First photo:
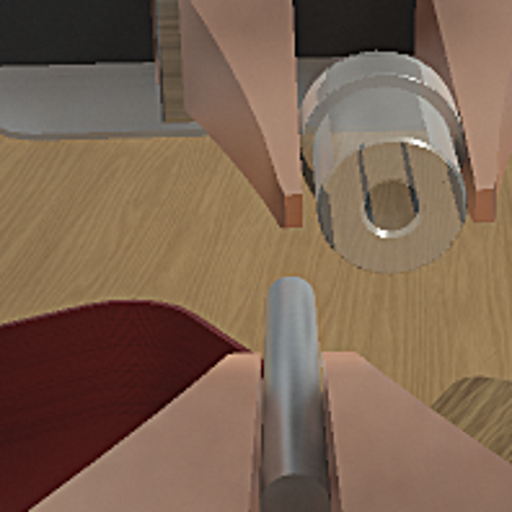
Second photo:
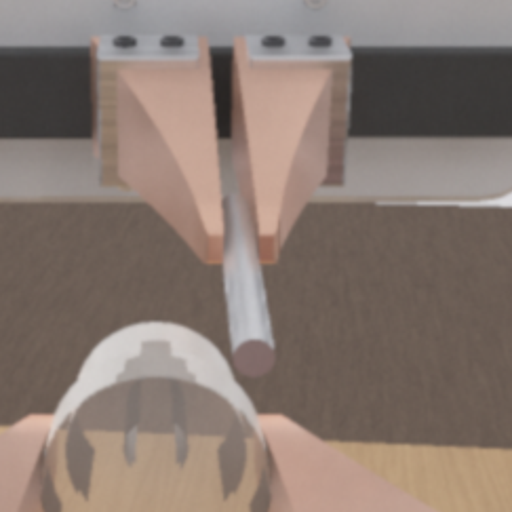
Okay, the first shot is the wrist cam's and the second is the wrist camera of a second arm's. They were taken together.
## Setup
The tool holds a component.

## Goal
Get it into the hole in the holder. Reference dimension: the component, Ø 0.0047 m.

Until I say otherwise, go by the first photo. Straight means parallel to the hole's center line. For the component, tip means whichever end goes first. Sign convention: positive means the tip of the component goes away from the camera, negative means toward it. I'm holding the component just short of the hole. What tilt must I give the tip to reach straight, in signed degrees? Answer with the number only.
-11
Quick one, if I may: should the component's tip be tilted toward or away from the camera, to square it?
Toward
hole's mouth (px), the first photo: (392, 208)
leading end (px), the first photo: (290, 300)
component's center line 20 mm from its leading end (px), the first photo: (292, 367)
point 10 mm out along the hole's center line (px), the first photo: (399, 248)
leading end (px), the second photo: (254, 357)
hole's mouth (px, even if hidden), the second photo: (155, 399)
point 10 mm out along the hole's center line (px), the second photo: (155, 371)
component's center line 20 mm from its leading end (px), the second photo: (244, 287)
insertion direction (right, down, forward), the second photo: [0.00, 0.25, -0.97]
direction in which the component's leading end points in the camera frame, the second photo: [-0.01, 0.42, -0.91]
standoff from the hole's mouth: 1.9 cm
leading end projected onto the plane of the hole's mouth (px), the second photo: (267, 408)
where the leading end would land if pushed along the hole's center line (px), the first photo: (287, 219)
